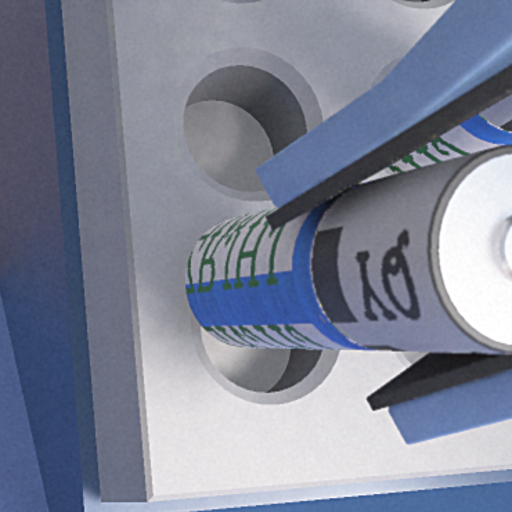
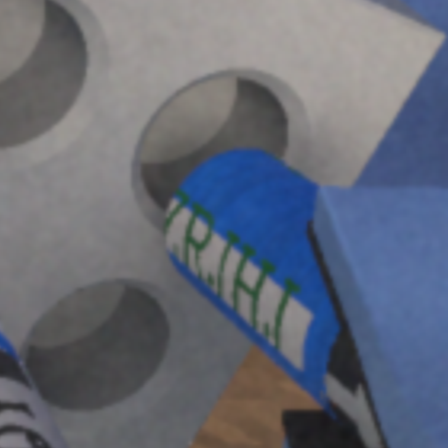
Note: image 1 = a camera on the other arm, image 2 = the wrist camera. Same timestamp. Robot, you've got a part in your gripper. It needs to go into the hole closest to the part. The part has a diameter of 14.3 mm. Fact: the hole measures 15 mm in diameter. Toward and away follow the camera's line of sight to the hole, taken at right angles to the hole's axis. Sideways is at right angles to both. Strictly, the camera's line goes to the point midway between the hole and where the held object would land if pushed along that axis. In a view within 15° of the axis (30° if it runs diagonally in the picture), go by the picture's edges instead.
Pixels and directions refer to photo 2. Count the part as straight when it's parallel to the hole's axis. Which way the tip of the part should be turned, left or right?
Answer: It should be turned to the right.

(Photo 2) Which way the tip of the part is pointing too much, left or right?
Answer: It points too much to the left.

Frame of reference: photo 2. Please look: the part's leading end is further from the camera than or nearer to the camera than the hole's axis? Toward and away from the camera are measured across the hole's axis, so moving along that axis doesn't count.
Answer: Further

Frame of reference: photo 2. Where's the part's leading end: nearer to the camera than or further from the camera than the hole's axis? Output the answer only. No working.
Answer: Further

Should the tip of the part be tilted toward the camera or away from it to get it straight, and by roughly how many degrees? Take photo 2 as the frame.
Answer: Toward the camera, 7°
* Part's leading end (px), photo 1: (245, 282)
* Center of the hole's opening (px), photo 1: (268, 325)
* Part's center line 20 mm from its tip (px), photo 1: (326, 272)
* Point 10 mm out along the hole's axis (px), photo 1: (299, 310)
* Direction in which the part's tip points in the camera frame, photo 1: [-0.34, -0.05, 0.94]
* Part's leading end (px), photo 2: (234, 219)
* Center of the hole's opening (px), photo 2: (221, 157)
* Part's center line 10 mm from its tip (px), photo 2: (282, 258)
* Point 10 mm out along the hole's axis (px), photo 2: (267, 209)
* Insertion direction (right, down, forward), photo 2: [-0.29, -0.50, 0.82]
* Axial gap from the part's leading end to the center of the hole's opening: 2 mm
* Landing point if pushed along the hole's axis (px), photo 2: (223, 207)
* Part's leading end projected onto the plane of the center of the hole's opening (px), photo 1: (238, 286)
